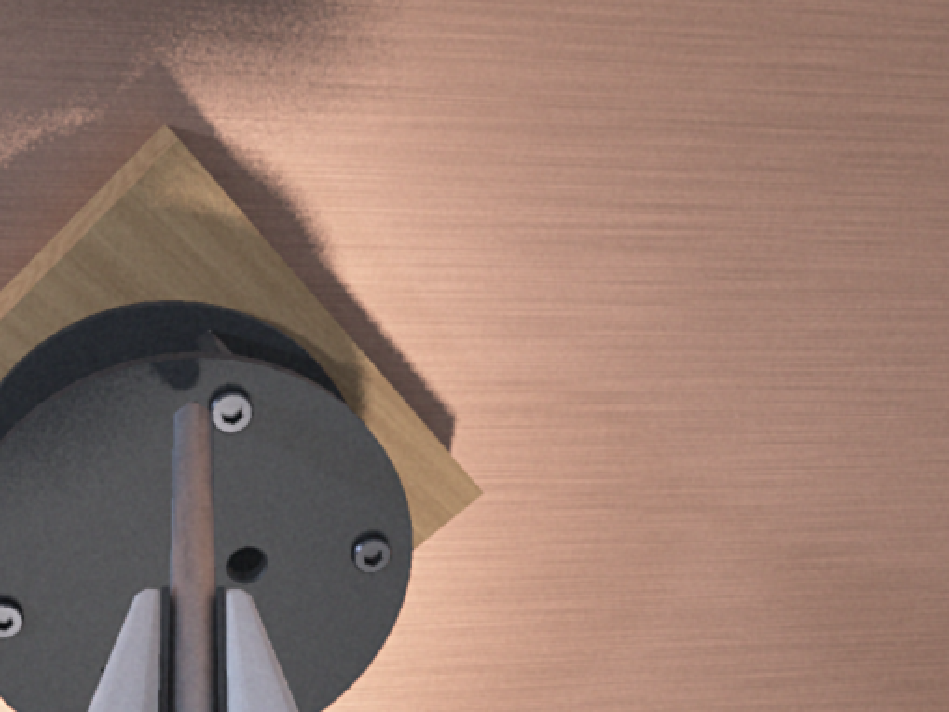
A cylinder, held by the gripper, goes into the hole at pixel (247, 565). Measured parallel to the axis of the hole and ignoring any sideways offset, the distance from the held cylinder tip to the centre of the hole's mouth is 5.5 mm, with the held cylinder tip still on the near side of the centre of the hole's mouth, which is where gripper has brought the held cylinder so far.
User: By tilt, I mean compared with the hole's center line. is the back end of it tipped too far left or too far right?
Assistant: left
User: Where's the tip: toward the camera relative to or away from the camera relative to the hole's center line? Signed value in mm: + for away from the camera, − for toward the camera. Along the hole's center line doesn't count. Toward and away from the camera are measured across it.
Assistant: -32.5
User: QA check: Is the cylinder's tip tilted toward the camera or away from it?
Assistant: The tip is tilted 15° toward the camera.
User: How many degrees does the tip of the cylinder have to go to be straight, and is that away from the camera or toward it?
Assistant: 15°, away from the camera
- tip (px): (193, 404)
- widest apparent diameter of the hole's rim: 38 px
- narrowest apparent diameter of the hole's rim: 32 px
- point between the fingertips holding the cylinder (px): (193, 605)
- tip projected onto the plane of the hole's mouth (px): (187, 391)
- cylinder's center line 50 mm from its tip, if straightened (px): (261, 575)
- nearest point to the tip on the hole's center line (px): (253, 581)
